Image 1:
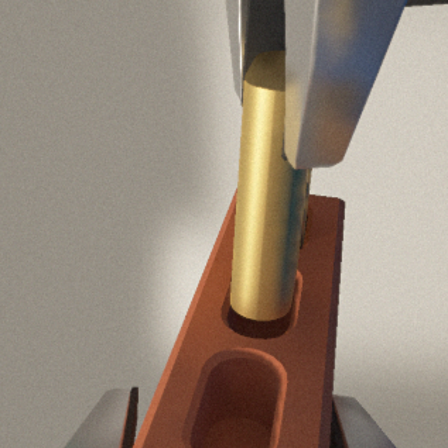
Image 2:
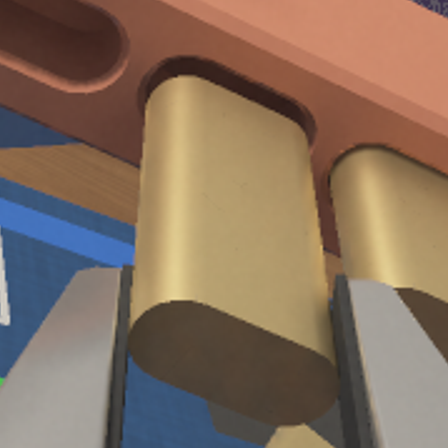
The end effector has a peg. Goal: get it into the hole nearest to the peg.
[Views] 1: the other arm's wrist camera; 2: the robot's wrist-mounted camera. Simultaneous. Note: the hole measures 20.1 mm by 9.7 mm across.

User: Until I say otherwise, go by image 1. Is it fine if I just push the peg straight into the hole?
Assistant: Yes. It's lined up and straight, so slide it straight in.

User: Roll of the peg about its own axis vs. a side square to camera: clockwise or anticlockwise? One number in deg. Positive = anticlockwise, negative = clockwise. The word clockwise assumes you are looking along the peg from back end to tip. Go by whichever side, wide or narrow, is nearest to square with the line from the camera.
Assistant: -4.9

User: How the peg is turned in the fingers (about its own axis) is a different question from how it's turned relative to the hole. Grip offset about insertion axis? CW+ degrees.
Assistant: +25.1°

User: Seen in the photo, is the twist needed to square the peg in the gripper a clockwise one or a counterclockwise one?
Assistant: It's a counterclockwise twist.
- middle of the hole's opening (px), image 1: [263, 295]
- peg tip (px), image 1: [265, 282]
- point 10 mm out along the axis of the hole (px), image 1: [268, 241]
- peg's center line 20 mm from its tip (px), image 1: [275, 168]
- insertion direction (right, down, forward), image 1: [-0.05, 0.91, 0.42]
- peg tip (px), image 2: [227, 130]
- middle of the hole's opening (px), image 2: [227, 117]
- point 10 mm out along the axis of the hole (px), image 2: [229, 170]
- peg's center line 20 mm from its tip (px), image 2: [231, 248]
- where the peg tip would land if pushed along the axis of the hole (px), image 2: [227, 118]
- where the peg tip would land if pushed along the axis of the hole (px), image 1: [264, 295]
